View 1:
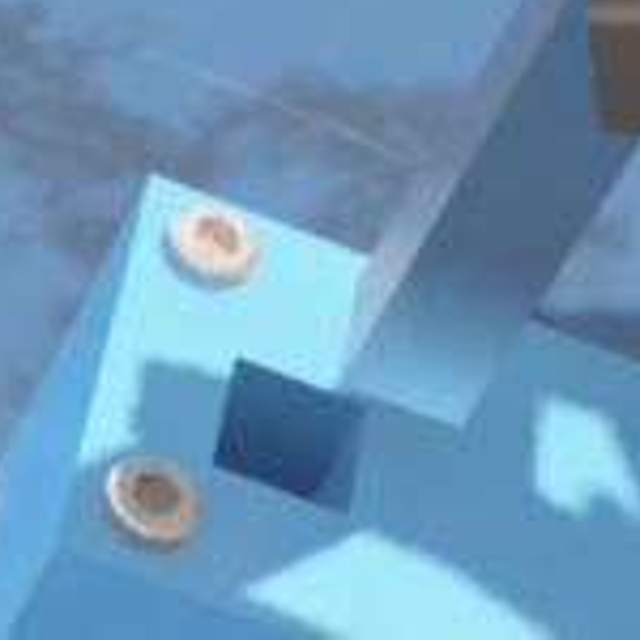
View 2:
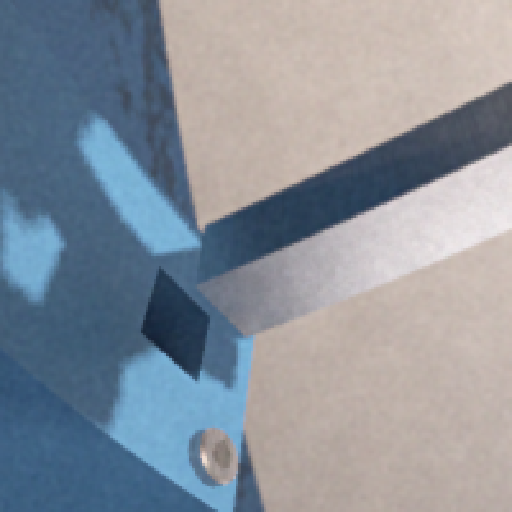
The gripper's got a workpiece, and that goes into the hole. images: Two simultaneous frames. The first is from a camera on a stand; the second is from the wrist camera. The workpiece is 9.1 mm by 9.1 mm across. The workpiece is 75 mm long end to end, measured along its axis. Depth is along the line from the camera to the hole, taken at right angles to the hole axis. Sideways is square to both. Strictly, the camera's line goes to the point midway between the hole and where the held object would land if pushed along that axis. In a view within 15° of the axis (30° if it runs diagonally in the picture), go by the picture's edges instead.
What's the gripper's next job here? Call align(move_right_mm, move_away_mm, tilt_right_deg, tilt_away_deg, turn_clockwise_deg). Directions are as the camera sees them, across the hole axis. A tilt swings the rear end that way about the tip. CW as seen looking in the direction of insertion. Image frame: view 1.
align(-4.1, -2.3, 0, 3, 1)
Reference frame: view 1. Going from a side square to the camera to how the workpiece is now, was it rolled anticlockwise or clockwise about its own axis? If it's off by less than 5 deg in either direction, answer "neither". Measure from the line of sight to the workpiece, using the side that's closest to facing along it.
anticlockwise
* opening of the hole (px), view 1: x=291, y=434
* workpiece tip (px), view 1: x=408, y=354
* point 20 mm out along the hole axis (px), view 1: x=396, y=256
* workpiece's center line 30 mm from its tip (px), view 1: x=570, y=87
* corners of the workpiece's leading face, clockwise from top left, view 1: x=356, y=282, x=476, y=324, x=461, y=426, x=338, y=384
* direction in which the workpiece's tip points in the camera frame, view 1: [-0.35, 0.71, 0.62]
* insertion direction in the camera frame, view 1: [-0.37, 0.74, 0.57]
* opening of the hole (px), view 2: x=177, y=324
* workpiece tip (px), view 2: x=224, y=281
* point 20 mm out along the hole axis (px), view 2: x=324, y=270
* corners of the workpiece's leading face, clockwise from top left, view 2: x=204, y=225, x=250, y=276, x=246, y=337, x=195, y=286
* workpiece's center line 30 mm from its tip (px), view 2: x=487, y=165
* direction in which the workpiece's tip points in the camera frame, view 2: [-0.88, 0.43, 0.20]
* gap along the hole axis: 10.4 mm
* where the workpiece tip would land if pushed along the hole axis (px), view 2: x=151, y=308
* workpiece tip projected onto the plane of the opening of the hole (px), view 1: x=353, y=444
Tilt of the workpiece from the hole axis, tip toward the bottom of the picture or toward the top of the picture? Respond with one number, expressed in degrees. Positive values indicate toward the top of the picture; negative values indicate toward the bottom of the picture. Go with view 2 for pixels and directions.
-1
